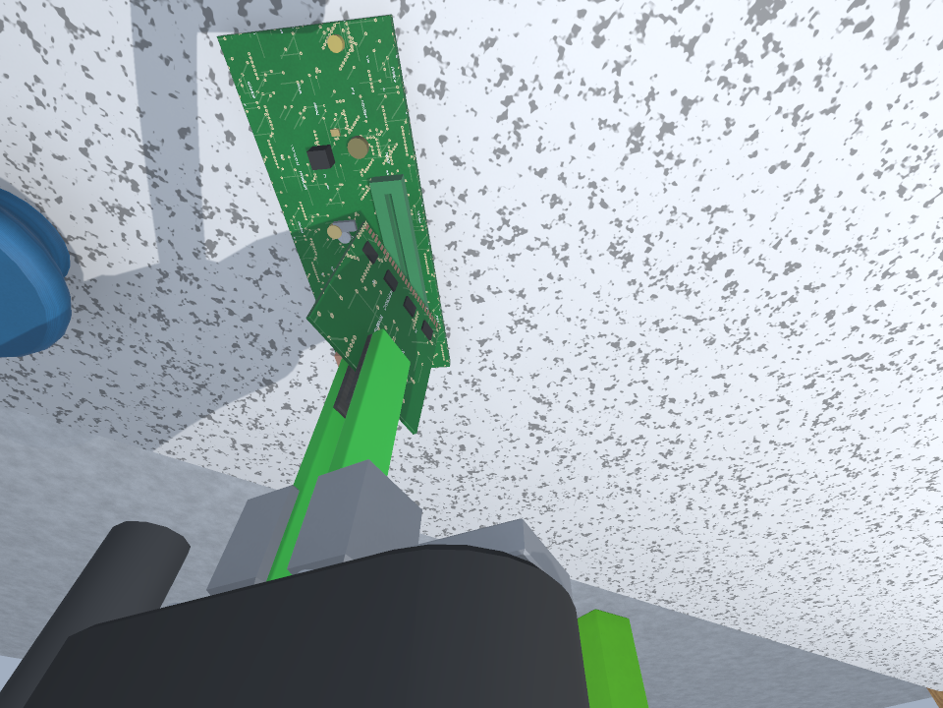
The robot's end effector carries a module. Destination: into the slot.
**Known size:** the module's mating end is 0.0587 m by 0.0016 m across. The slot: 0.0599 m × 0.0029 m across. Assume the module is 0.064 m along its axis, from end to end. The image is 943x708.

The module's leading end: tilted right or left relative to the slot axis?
Right

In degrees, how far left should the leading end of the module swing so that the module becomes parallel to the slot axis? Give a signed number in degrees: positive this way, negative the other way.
2

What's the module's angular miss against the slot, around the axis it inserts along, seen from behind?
22 degrees counterclockwise

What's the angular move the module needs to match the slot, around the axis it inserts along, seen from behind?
22 degrees clockwise

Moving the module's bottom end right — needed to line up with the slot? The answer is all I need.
No

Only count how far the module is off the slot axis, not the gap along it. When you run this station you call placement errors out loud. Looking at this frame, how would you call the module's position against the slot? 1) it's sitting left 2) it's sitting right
2

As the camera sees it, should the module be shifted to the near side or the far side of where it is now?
the near side

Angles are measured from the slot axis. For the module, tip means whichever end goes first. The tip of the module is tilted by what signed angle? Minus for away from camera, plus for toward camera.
+3°

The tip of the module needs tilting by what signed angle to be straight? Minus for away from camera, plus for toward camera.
-3°
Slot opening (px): (402, 261)
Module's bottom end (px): (404, 278)
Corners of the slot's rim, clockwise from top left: (384, 194), (391, 193), (417, 317), (411, 317)
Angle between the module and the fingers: 4°
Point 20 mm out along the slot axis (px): (395, 285)
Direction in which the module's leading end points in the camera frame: [0.09, -0.66, 0.74]
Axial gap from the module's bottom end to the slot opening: 6.9 mm
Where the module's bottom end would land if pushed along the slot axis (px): (406, 270)
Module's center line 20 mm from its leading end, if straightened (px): (397, 303)
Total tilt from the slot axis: 4°
